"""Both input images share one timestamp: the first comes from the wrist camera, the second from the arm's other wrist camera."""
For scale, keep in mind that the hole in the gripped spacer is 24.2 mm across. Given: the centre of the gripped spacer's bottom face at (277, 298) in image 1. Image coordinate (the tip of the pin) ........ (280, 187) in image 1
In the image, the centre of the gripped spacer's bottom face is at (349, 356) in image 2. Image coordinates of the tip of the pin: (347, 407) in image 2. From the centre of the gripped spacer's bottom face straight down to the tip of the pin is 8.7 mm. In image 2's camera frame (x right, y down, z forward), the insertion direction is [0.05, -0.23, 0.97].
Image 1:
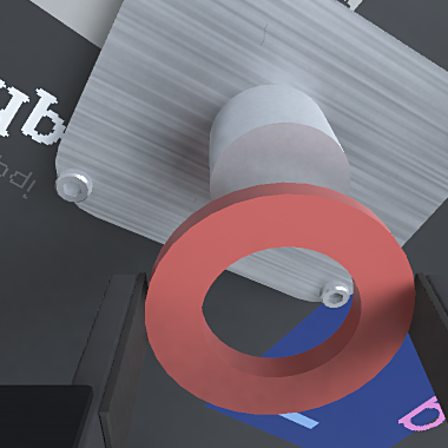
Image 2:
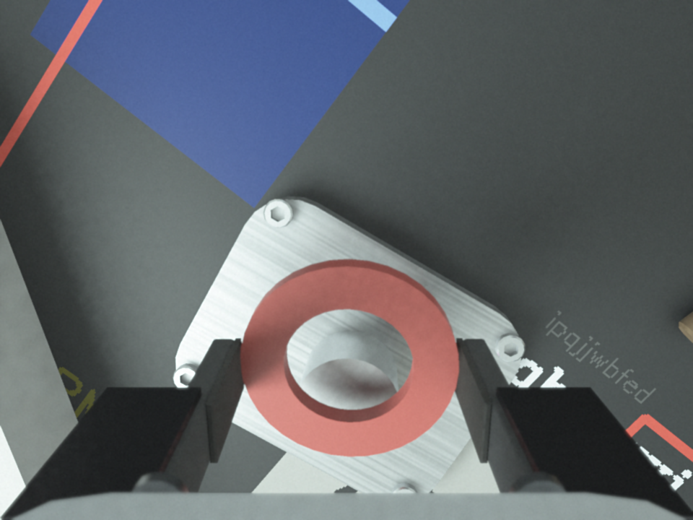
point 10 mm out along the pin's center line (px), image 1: (290, 225)
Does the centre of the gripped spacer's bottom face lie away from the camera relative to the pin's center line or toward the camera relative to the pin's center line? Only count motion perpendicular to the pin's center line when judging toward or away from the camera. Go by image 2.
toward
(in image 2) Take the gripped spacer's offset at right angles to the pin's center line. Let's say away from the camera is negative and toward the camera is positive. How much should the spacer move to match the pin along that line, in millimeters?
-15 mm
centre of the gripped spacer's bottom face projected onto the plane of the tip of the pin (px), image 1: (271, 261)
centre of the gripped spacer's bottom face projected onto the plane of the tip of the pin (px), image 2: (351, 339)
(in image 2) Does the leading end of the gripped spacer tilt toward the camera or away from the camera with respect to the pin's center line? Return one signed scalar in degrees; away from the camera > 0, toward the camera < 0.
-7
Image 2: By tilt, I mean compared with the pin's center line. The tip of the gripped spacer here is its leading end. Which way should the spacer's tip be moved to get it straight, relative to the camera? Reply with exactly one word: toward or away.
away
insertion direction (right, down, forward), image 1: [-0.05, -0.49, 0.87]
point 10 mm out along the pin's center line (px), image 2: (344, 432)
